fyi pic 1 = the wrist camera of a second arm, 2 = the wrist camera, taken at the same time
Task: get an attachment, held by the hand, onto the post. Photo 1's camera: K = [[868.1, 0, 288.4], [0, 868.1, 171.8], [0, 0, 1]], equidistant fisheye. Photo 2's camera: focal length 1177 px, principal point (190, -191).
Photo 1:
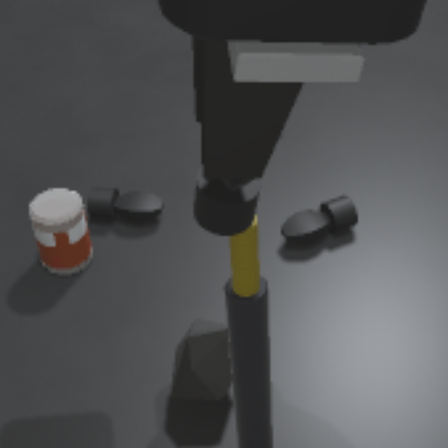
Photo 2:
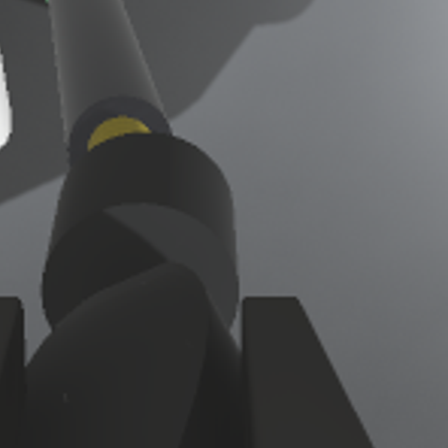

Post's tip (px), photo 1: (242, 219)
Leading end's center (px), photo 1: (224, 212)
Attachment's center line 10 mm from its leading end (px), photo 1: (227, 187)
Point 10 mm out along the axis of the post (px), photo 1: (241, 191)
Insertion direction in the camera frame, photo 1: [0.00, 0.78, 0.63]
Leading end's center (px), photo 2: (145, 211)
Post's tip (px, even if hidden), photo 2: (145, 246)
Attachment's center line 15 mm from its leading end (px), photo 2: (139, 308)
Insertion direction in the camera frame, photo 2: [-0.15, -0.07, 0.99]
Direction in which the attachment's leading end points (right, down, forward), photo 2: [0.00, -0.21, 0.98]
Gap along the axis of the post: 0.0034 m
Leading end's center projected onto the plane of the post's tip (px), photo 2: (142, 196)
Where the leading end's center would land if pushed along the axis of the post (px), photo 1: (224, 222)

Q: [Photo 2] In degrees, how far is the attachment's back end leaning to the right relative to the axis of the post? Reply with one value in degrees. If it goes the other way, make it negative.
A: -10

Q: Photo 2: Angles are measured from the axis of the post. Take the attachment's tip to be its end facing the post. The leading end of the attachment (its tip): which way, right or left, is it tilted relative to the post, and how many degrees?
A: Right, 10°

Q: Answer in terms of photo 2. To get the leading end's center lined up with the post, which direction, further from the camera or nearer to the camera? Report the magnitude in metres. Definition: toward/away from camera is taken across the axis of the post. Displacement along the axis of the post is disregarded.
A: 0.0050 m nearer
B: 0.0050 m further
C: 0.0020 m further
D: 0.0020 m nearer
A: B

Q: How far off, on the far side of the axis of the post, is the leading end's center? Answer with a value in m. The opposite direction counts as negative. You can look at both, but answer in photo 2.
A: -0.0050

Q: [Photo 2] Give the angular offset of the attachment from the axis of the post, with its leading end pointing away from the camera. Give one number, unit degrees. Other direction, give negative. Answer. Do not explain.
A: -6

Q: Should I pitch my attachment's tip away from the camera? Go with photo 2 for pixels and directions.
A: Yes.
